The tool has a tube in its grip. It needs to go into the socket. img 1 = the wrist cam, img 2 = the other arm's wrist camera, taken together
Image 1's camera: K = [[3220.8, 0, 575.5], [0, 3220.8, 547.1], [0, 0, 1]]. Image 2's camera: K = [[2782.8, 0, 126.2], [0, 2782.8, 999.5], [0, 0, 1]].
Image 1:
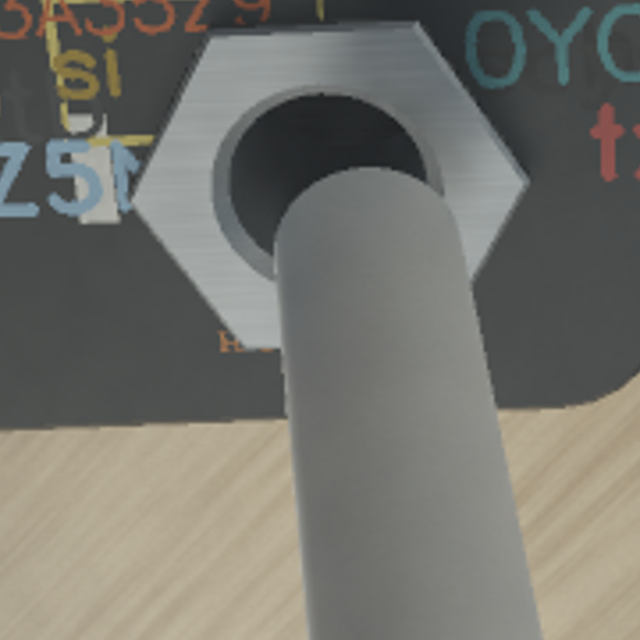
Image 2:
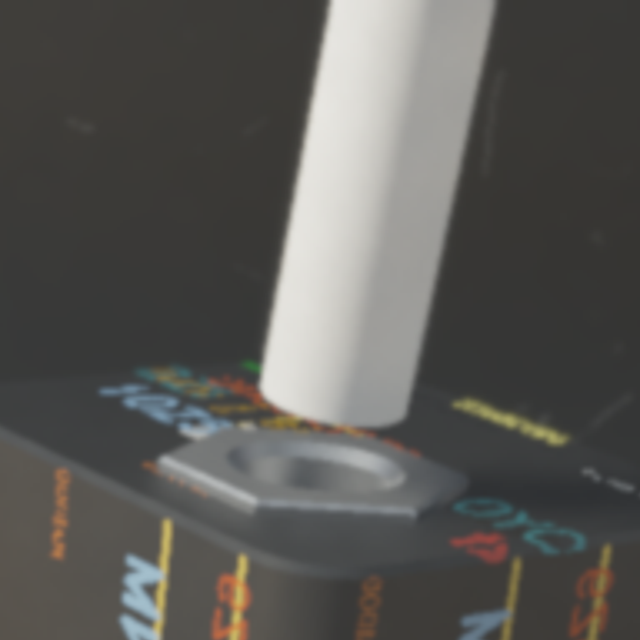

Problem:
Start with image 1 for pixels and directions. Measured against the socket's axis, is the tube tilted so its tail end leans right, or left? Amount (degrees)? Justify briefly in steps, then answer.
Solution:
Tip at (368, 254)
30 mm back along its center line: (399, 470)
If it were straight, that would be at (340, 474)
The difference has a component of 58.1 px right
At about 16.62 px/mm, that's 58.1 / 16.62 = 3.5 mm
Its tail end leans asin(3.5 / 30) = 7° that way, so its tip points left
Final answer: 7° right

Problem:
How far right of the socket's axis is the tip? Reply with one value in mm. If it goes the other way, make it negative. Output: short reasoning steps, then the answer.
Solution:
Tip at (368, 254), socket at (327, 192)
Gap along the axis ≈ 7.0 mm
Pushed straight in, it lands at (373, 209)
Its miss has a component of 48.2 px right
Scale that way ≈ 14.34 px/mm
Offset = 48.2 / 14.34 = 3.4 mm
Final answer: 3.4

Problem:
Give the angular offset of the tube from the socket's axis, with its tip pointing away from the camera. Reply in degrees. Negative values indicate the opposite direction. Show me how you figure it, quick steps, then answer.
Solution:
Tip at (368, 254)
30 mm back along its center line: (399, 470)
If it were straight, that would be at (340, 474)
The difference has a component of 10.1 px towards the camera
At about 14.33 px/mm, that's 10.1 / 14.33 = 0.7 mm
Its tail end leans asin(0.7 / 30) = 1° that way, so its tip points away from the camera
Final answer: 1
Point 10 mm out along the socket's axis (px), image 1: (317, 255)
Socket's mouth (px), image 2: (315, 465)
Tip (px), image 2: (333, 398)
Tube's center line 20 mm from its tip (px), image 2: (379, 173)
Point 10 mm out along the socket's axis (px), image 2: (328, 355)
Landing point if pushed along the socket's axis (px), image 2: (324, 476)

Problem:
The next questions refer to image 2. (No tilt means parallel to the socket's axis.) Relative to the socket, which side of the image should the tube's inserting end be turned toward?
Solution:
Right

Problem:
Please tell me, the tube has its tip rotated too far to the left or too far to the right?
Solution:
Too far to the left.

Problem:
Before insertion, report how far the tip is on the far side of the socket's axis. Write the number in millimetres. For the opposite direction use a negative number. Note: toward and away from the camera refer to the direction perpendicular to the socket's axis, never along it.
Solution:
-3.3

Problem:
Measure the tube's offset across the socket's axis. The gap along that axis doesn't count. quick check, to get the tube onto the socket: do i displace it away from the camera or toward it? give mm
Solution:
away from the camera, 3.3 mm

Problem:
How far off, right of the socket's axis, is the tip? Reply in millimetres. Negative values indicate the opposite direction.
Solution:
0.9
